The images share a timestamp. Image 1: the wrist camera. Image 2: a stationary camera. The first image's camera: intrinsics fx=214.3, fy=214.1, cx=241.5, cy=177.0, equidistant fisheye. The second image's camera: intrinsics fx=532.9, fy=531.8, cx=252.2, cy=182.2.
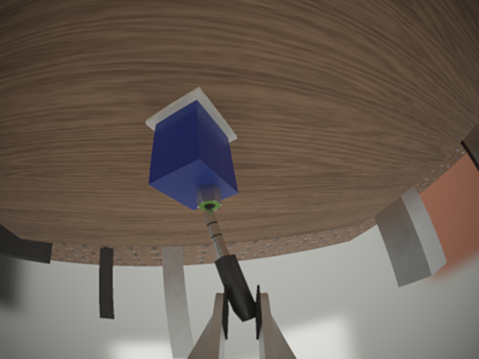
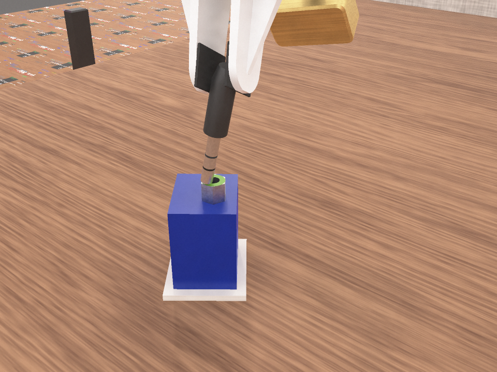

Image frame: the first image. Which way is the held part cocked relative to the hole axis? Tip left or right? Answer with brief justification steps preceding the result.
Tip at (207, 210)
50 mm back along its center line: (238, 294)
If it were straight, that would be at (218, 298)
The difference has a component of 20.5 px right
At about 2.02 px/mm, that's 20.5 / 2.02 = 10.1 mm
Its back end leans asin(10.1 / 50) = 12° that way, so its tip points left
=> Left

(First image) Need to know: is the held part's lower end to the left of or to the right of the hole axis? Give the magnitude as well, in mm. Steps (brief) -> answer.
Tip at (207, 210), hole at (209, 206)
Gap along the axis ≈ 0.6 mm
Pushed straight in, it lands at (207, 209)
Its miss has a component of 2.6 px left
Scale that way ≈ 1.76 px/mm
Offset = 2.6 / 1.76 = 1.5 mm
=> Left, 1.5 mm

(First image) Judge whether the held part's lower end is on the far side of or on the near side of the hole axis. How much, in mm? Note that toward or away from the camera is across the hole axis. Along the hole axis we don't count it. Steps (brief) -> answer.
The first image: tip at (207, 210), hole at (209, 206)
The second image: tip at (206, 182), hole at (213, 180)
Let g be the gap along the axis, d the offset away from the first image's camera, and s the offset to the right in the first image
s ≈ -1.5 mm
In the first image it looks 2.4 mm out along the axis: 0.89 g + 0.45 d = 2.4
In the second image it looks -0.8 mm out along the axis: 0.87 g - 0.4 d - 0.28 s = -0.8
Solving: g = 0.5 mm, d = 4.2 mm
=> Far side, 4.2 mm
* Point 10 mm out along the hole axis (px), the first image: (211, 222)
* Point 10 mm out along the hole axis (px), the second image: (212, 163)
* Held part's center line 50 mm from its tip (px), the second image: (222, 94)
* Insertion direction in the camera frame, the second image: [-0.01, 0.87, 0.49]
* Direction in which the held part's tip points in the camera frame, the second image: [-0.19, 0.81, 0.56]
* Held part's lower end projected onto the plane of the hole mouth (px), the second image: (206, 182)
